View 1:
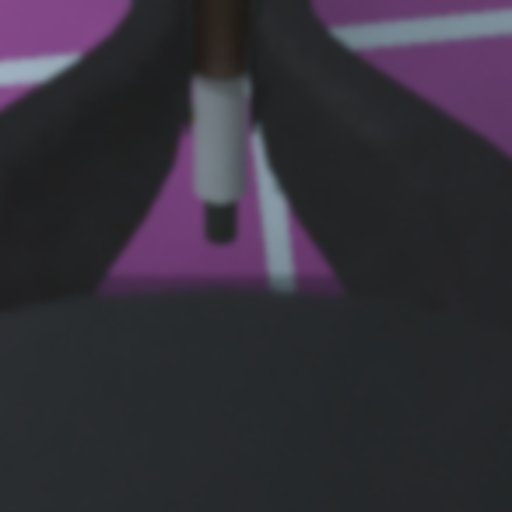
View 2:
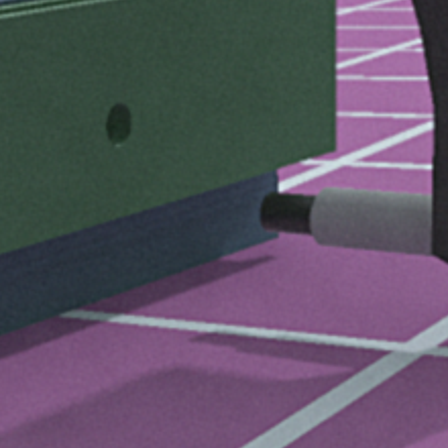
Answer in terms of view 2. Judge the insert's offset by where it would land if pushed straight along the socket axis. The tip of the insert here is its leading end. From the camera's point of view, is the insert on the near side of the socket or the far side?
The far side.
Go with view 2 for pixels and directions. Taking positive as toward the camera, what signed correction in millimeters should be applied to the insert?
+13 mm
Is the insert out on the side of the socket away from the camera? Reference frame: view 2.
Yes
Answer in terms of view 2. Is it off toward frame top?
No
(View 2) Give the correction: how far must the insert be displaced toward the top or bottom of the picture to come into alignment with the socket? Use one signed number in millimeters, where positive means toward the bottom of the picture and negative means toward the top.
-9 mm
